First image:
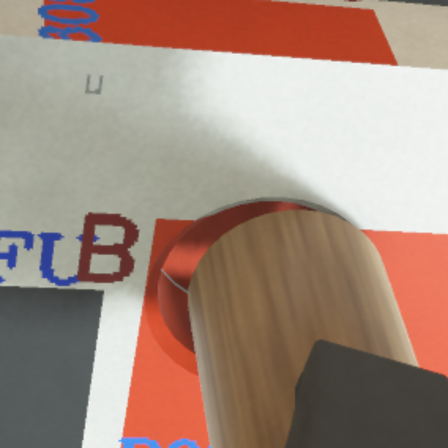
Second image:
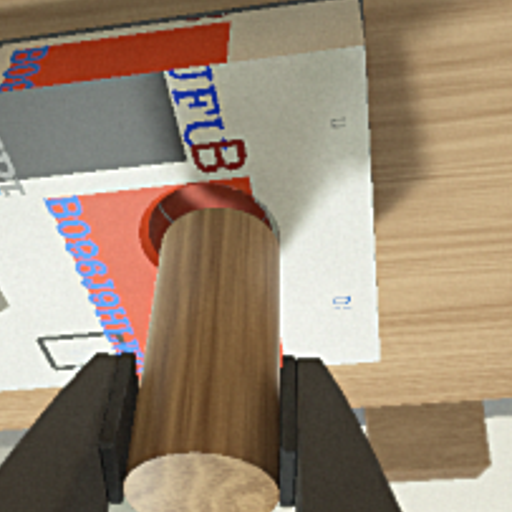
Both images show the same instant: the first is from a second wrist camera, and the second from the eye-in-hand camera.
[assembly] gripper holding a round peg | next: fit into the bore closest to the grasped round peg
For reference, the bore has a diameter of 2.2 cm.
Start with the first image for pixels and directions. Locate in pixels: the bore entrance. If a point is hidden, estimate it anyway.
x=262, y=294

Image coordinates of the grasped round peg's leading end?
x=287, y=292

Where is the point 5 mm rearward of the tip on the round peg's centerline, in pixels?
x=294, y=322

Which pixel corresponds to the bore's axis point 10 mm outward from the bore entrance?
x=276, y=355

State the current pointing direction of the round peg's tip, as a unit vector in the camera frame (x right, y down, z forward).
[-0.17, -0.49, 0.86]

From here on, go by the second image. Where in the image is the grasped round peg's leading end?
x=220, y=254

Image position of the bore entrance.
x=209, y=239

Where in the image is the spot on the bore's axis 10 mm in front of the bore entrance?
x=206, y=279

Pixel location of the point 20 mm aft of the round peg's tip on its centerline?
x=214, y=340

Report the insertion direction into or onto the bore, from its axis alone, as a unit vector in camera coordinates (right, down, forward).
[0.02, -0.75, 0.66]

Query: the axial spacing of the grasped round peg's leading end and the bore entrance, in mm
1.7 mm

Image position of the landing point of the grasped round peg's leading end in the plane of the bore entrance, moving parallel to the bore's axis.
x=221, y=247

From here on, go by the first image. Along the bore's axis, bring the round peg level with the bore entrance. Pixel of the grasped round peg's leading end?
x=285, y=283

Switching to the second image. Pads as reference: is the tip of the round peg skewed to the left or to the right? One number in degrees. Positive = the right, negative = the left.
0

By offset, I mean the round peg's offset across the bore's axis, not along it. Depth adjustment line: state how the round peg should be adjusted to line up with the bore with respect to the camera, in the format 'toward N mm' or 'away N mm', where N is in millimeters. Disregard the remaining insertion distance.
toward 1.6 mm

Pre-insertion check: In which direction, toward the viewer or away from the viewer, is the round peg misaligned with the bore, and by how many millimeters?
Away from the viewer, 1.6 mm
